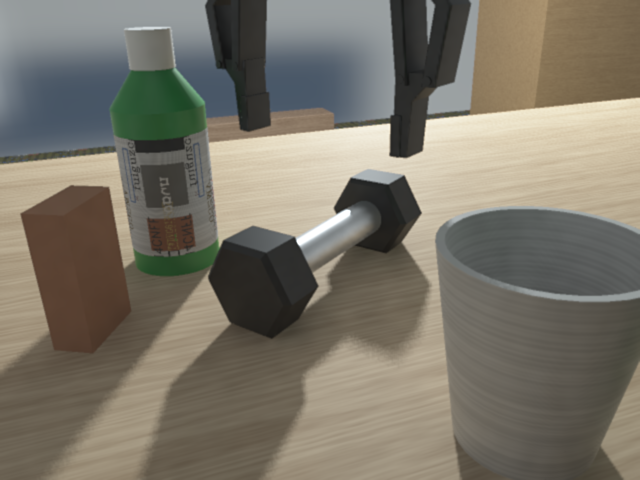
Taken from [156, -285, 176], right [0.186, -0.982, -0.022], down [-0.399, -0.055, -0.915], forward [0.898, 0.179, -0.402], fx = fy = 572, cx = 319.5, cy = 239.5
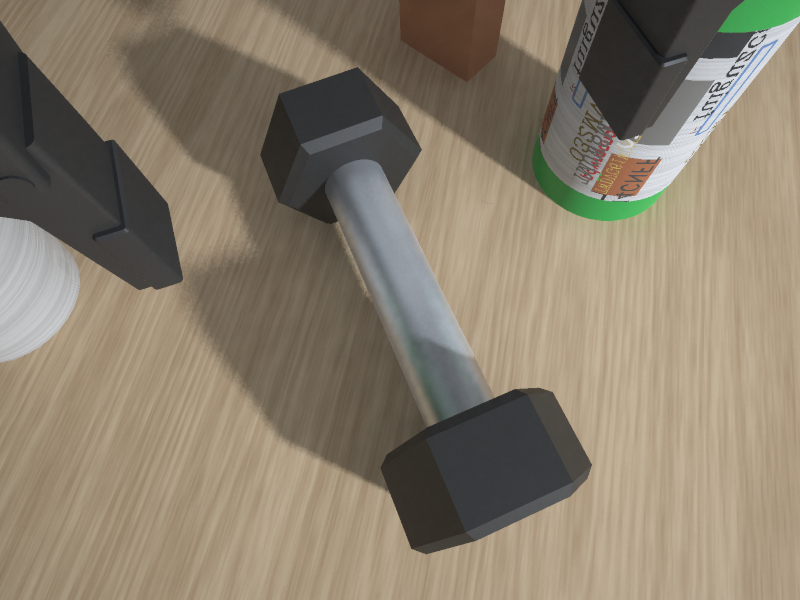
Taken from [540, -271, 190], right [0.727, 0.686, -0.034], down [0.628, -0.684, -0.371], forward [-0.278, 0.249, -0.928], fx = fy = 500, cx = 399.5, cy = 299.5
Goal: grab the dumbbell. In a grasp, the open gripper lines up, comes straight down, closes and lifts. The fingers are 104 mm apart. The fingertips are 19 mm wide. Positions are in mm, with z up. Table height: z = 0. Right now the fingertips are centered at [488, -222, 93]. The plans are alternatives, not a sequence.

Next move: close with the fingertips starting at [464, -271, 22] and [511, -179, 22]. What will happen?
It's held firmly, and lifts cleanly.

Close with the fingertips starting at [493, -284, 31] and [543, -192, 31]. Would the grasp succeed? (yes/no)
no

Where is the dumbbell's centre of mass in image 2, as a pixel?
[403, 288]

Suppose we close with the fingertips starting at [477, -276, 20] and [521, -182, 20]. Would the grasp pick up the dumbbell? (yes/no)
yes

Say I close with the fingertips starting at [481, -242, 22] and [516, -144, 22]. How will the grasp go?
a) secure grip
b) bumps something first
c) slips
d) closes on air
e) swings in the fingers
b

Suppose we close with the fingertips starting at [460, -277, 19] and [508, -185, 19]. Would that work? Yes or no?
Yes
